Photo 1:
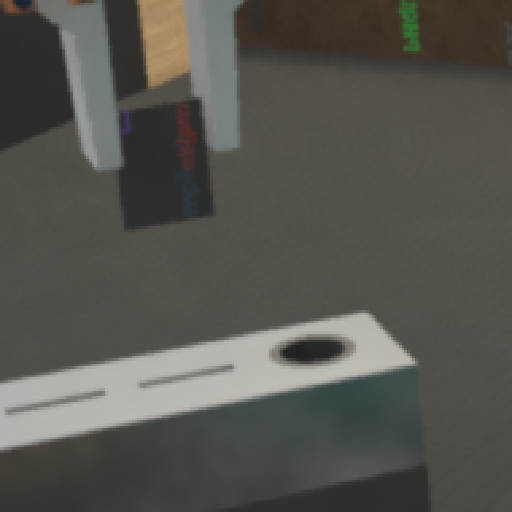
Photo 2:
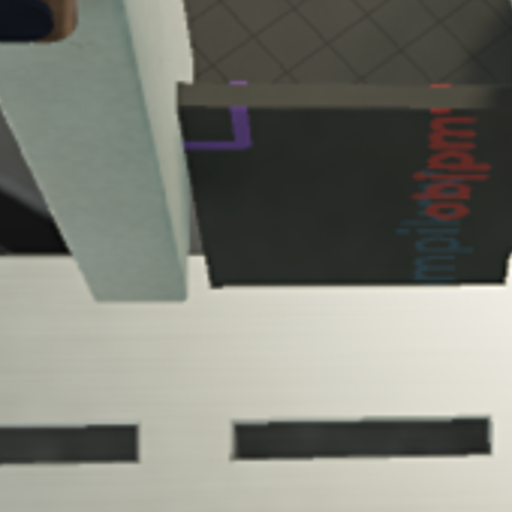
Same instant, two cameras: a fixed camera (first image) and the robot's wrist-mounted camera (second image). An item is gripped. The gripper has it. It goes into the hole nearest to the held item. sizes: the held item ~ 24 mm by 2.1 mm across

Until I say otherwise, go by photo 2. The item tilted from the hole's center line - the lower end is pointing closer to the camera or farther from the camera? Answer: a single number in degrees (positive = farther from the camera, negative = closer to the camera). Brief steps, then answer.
If it were straight, the item would be seen about 22° from end-on
It's seen about 23° from end-on
Its top leans 23 - 22 = 1° farther from the camera, so its lower end points closer to the camera
So: -1
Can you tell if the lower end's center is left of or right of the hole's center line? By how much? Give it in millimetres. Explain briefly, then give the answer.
Lower end at [359, 276], hole at [363, 437]
Gap along the axis ≈ 43.5 mm
Pushed straight in, it lands at [361, 439]
Its miss has a component of 1.3 px left
Scale that way ≈ 9.98 px/mm
Offset = 1.3 / 9.98 = 0.1 mm
So: left, 0.1 mm
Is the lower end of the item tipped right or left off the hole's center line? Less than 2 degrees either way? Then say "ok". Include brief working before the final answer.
Lower end at [359, 276]
30 mm back along its center line: [357, 109]
If it were straight, that would be at [357, 110]
The difference has a component of 0.0 px right
At about 14.72 px/mm, that's 0.0 / 14.72 = 0.0 mm
Its top leans asin(0.0 / 30) = 0° that way
So: ok
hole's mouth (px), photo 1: [186, 375]
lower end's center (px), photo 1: [169, 222]
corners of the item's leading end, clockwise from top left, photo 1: [123, 229], [212, 213], [214, 215], [124, 231]
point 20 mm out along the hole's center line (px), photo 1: [178, 306]
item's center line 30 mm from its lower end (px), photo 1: [156, 112]
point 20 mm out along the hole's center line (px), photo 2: [362, 370]
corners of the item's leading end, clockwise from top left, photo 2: [210, 265], [505, 264], [506, 287], [210, 289]
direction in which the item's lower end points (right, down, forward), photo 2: [-0.15, 0.35, 0.93]
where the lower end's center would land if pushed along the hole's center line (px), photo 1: [186, 376]
